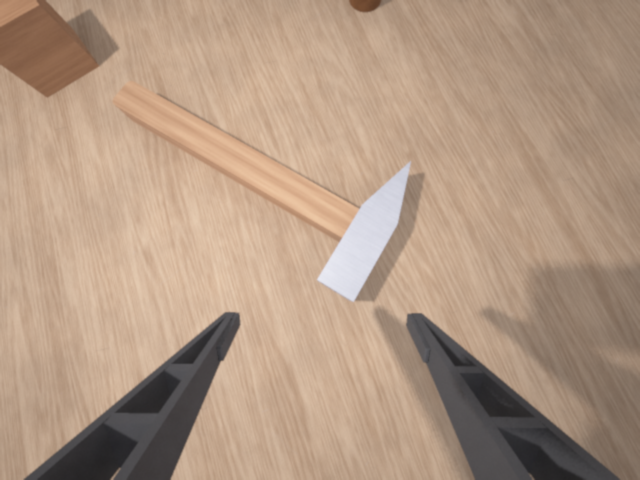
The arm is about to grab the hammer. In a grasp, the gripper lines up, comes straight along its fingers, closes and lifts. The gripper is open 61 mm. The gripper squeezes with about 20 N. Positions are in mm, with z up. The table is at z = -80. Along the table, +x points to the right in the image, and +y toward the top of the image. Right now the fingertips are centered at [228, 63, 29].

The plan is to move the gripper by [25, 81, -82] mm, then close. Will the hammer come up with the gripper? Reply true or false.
false

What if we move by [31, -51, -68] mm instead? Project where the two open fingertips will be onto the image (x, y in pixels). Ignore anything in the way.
[323, 398] and [429, 399]

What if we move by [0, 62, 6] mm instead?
[245, 155] and [400, 155]

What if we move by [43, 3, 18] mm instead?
[363, 314] and [566, 315]

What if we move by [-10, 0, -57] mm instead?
[253, 309] and [358, 309]

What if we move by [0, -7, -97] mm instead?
[280, 315] and [365, 316]

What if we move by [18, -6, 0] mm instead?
[287, 333] and [456, 335]

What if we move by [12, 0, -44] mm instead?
[288, 310] and [403, 311]
